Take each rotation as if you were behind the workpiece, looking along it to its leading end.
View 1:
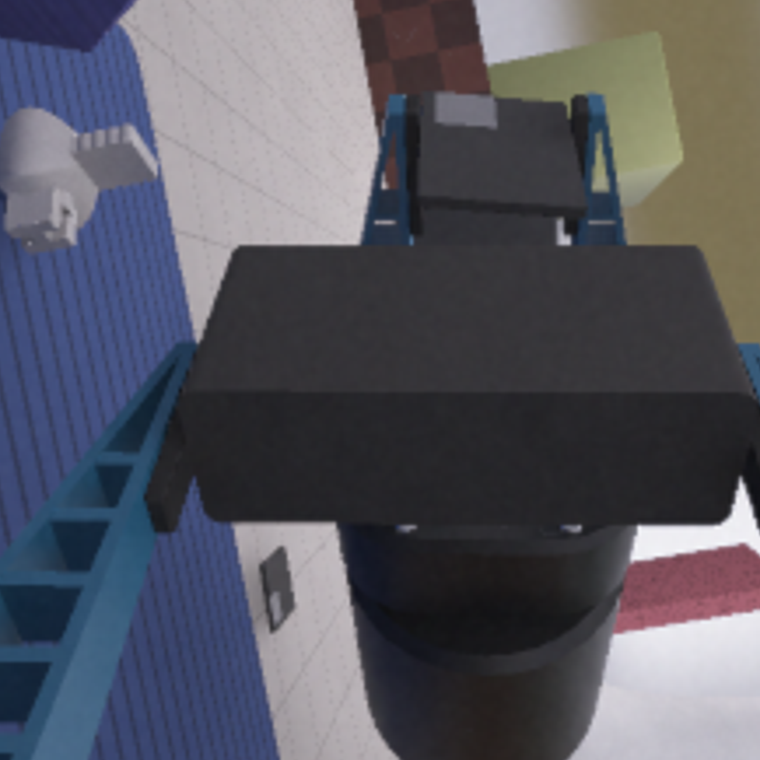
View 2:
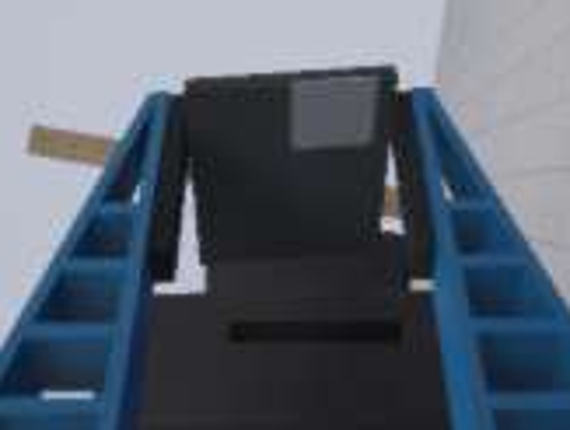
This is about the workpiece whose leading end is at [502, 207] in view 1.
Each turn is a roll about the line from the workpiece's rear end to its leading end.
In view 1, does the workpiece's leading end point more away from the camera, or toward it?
Toward

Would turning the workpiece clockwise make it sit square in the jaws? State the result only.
Yes
